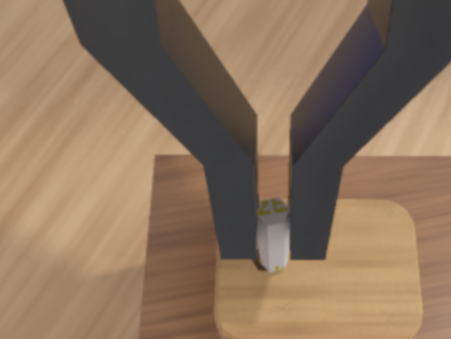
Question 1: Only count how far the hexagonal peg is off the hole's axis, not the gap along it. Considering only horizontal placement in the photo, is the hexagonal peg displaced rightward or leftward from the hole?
It's displaced rightward.
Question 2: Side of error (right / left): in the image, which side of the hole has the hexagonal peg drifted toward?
Right
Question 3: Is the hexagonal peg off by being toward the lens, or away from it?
Toward the lens, 0.9 mm.
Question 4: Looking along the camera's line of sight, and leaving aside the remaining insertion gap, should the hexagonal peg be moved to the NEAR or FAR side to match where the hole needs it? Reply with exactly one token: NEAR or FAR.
FAR
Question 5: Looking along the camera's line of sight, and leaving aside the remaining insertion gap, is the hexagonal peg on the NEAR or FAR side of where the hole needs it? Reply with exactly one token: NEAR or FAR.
NEAR
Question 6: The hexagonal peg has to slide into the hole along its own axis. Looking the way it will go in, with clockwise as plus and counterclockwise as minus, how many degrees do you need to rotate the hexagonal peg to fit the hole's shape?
+11°
